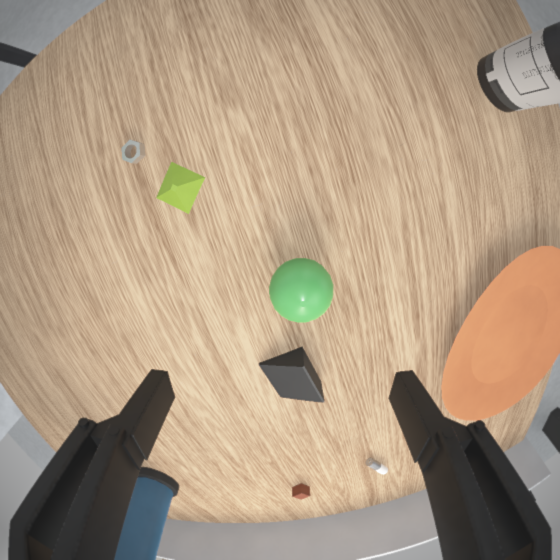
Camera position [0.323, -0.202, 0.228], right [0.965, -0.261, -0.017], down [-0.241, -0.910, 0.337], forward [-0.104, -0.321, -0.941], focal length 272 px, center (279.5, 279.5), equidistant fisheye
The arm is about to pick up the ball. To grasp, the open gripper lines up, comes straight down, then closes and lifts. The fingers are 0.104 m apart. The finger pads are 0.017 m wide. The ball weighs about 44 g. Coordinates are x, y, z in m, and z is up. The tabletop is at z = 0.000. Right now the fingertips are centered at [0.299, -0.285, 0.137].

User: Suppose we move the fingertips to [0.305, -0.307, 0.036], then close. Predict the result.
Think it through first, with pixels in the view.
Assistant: Open fingertips: [233, 323] and [360, 322]
Their height above the table: 0.036 m
Way in: clear.
The fingers overlap it by 0.010 m from their tips.
They meet a corner or a slope.
That's too steep for friction to hold.
Answer: It slips out as the fingers close.
